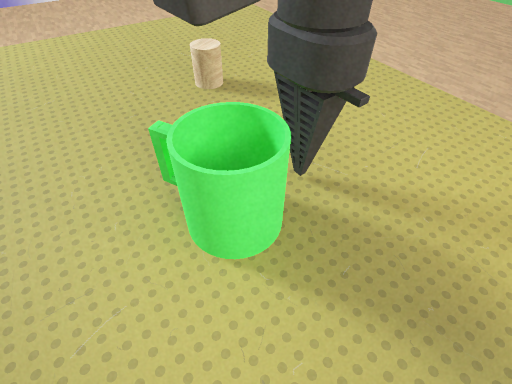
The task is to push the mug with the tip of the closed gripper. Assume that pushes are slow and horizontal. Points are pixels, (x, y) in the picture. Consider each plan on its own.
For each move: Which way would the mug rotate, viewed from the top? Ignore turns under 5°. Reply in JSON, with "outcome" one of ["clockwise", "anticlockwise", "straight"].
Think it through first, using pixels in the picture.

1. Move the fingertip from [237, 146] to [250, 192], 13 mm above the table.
Center of mass: [226, 185]
Looking along the push, its line passes 21 mm left of the center of mass.
Pushing on the left turns it clockwise.
Answer: {"outcome": "clockwise"}

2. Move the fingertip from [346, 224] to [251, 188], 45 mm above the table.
Center of mass: [226, 185]
Looking along the push, its line passes 1 mm left of the center of mass.
That leaves almost no lever to turn it.
Answer: {"outcome": "straight"}

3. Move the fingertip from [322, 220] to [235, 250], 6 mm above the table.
Center of mass: [226, 185]
Looking along the push, its line passes 39 mm left of the center of mass.
Pushing on the left turns it clockwise.
Answer: {"outcome": "clockwise"}

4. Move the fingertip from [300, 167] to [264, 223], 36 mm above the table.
Center of mass: [226, 185]
Looking along the push, its line passes 42 mm left of the center of mass.
Pushing on the left turns it clockwise.
Answer: {"outcome": "clockwise"}

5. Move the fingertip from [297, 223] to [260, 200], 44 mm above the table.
Center of mass: [226, 185]
Looking along the push, its line passes 1 mm right of the center of mass.
That leaves almost no lever to turn it.
Answer: {"outcome": "straight"}
